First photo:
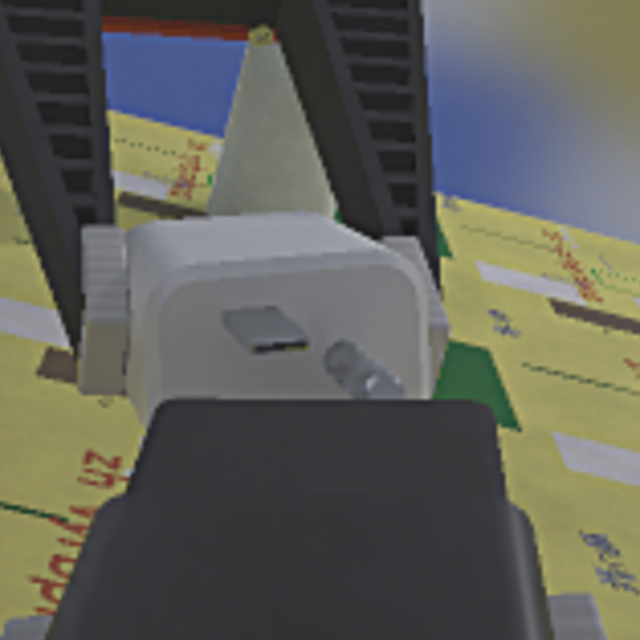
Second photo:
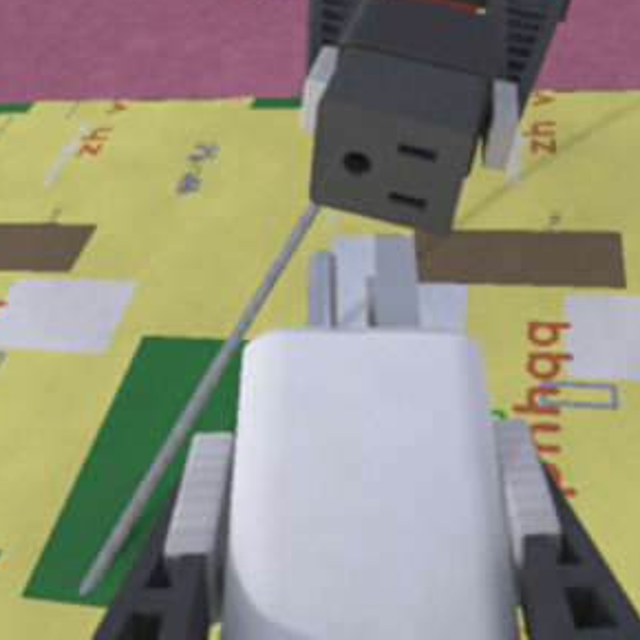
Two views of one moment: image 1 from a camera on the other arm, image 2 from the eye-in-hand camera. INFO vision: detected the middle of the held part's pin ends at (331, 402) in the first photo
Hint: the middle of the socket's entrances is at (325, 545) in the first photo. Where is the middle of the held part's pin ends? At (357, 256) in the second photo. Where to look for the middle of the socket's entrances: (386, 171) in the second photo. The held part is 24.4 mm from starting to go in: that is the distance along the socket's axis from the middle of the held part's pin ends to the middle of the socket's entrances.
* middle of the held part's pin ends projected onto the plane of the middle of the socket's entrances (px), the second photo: (390, 163)
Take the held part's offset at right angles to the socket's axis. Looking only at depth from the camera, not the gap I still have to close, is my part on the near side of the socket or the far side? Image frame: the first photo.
It's on the near side.
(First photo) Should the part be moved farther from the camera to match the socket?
Yes
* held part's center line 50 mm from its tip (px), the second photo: (366, 615)
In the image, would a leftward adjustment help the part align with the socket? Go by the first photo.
No
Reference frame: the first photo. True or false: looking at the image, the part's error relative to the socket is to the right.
False
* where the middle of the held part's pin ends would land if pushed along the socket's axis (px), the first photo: (319, 522)
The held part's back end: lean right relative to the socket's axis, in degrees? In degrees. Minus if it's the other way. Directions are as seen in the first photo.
-16
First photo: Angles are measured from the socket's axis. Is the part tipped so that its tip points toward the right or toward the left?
Its tip points toward the right.
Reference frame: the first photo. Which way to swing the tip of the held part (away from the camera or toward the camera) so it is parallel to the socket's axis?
away
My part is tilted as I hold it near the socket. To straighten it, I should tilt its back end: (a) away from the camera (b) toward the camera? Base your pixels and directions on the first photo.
b
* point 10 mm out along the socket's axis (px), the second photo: (374, 206)
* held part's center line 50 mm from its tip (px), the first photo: (242, 312)
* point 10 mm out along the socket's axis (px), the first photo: (329, 489)
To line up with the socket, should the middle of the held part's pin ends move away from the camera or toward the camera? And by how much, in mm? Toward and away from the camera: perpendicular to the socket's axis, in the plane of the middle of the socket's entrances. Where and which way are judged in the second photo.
away, 2.2 mm
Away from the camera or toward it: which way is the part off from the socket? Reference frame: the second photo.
toward
